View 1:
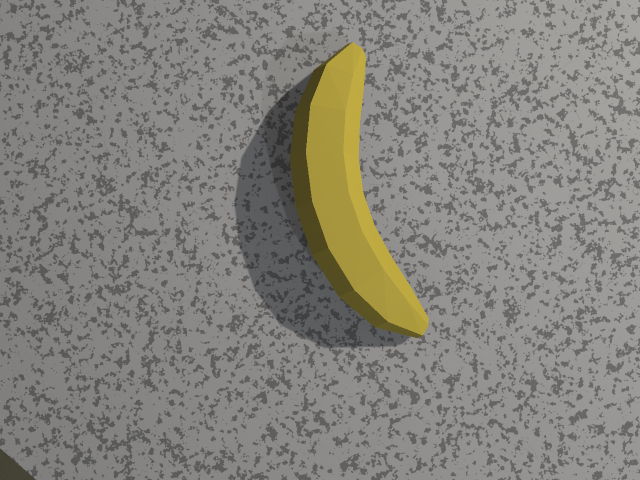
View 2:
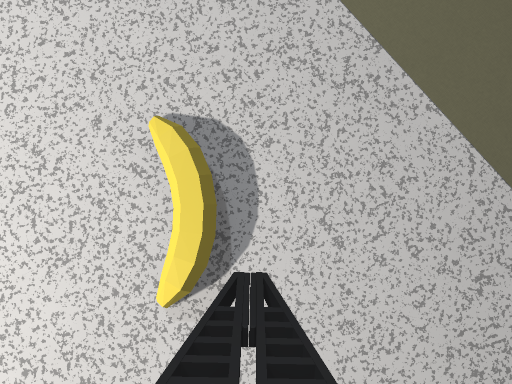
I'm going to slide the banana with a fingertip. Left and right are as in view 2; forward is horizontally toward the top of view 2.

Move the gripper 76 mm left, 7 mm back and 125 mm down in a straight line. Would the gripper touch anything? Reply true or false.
false
